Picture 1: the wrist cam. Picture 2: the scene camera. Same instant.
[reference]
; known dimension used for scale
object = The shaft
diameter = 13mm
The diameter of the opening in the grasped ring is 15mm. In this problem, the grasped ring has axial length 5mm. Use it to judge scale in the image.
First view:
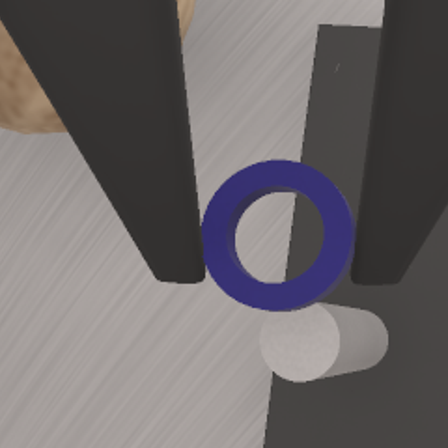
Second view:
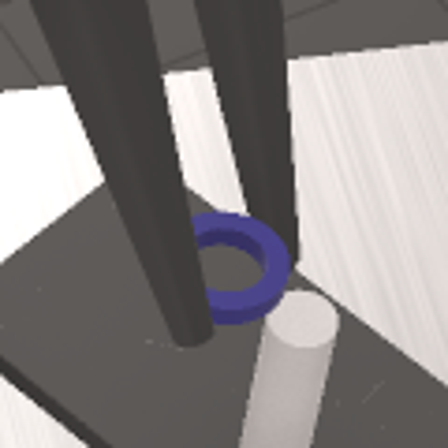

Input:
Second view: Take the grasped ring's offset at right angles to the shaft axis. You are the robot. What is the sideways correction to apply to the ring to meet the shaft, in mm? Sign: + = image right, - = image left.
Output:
+16 mm

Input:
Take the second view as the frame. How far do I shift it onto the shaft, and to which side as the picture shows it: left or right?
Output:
16 mm to the right

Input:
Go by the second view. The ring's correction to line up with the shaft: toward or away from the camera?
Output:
Toward

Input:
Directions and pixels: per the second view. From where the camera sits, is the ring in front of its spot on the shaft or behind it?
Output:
behind

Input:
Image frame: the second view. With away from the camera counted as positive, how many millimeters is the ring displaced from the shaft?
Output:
5 mm
